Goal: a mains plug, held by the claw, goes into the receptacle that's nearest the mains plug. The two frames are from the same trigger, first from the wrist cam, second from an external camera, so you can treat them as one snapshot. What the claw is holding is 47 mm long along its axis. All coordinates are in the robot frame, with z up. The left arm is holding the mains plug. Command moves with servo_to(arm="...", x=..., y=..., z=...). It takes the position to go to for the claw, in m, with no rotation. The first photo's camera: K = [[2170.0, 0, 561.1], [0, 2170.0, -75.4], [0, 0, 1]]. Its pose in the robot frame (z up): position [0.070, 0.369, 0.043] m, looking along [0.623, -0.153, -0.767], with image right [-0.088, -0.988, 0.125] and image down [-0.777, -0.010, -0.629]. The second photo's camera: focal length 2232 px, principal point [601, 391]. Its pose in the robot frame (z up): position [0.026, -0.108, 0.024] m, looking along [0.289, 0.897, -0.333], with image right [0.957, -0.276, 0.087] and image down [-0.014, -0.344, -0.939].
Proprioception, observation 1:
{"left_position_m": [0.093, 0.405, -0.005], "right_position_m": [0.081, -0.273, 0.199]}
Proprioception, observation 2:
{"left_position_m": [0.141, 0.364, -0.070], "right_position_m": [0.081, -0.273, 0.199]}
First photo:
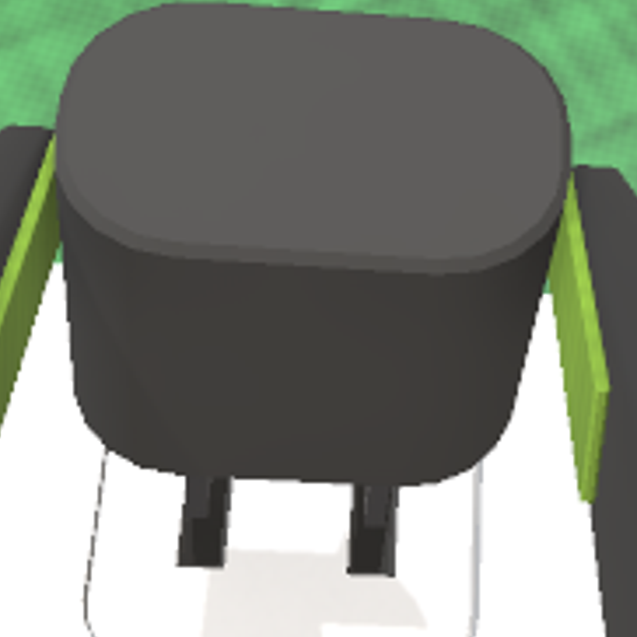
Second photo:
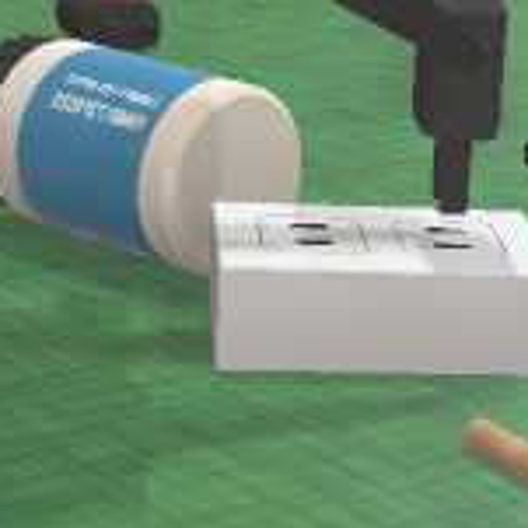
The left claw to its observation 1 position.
servo_to(arm="left", x=0.093, y=0.405, z=-0.005)
